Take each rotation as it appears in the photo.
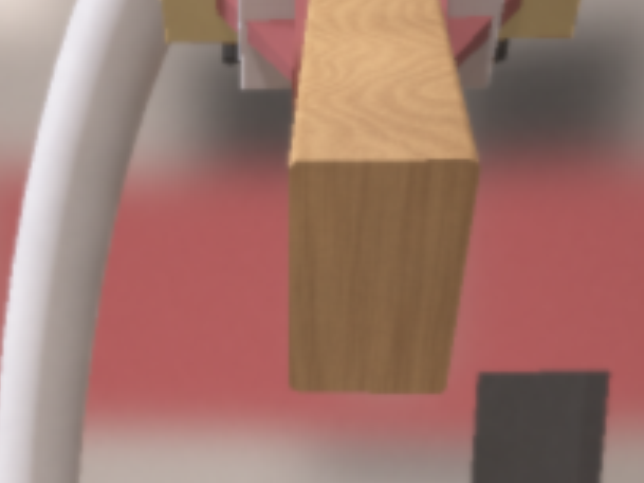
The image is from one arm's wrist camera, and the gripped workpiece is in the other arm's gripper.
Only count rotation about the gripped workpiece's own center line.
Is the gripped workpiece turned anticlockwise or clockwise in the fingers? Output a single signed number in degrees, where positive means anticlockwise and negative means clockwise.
0
